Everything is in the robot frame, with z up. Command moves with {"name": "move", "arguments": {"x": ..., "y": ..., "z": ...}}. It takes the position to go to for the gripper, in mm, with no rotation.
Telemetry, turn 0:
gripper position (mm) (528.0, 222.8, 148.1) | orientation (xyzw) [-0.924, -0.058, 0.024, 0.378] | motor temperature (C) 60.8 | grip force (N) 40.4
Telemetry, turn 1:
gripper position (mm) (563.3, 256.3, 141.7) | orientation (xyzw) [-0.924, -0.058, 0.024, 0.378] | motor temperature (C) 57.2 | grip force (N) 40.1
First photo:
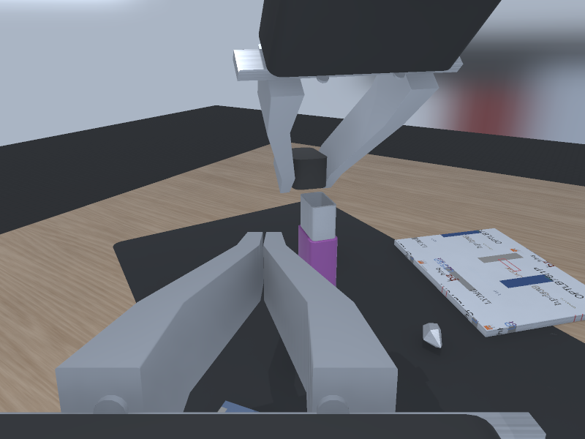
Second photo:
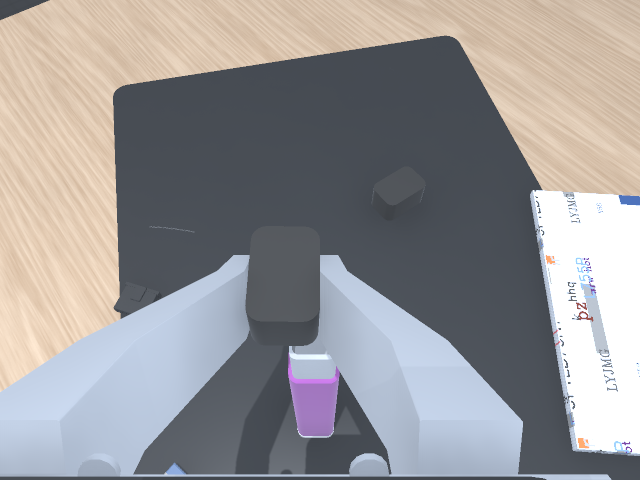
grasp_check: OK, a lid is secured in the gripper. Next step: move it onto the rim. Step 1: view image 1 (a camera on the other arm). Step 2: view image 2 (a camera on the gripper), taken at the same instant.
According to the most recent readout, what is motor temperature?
57.2 C
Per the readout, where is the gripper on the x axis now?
563.3 mm
